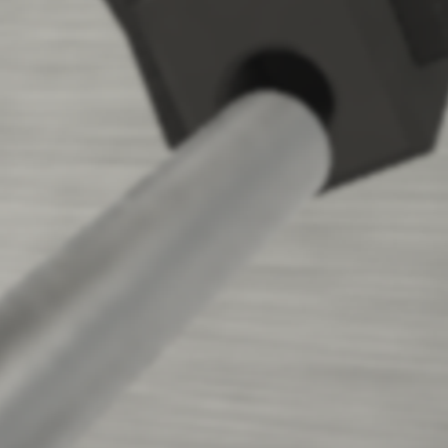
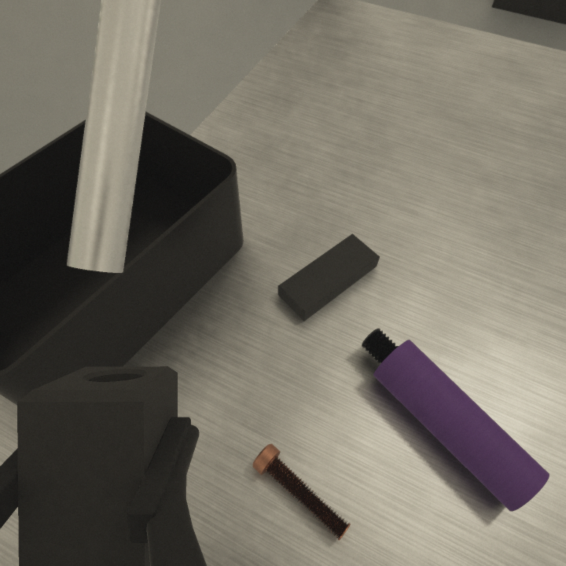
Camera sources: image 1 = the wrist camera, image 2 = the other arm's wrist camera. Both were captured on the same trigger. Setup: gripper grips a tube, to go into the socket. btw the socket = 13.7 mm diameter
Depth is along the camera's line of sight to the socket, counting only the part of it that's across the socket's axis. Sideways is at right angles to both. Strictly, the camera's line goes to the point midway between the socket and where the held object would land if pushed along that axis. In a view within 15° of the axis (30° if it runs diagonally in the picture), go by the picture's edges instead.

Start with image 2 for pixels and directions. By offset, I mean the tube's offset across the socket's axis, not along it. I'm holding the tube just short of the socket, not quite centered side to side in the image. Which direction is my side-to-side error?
Leftward.

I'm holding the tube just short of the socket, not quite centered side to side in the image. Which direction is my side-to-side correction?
Rightward.

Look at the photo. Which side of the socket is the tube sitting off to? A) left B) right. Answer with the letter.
A

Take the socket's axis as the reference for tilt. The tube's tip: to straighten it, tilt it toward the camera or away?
Toward, by 6°.

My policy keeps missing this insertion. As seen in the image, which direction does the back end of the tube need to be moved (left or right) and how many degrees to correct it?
Left, 8 degrees

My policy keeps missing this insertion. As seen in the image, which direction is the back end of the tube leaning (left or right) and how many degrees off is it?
Right, 8 degrees
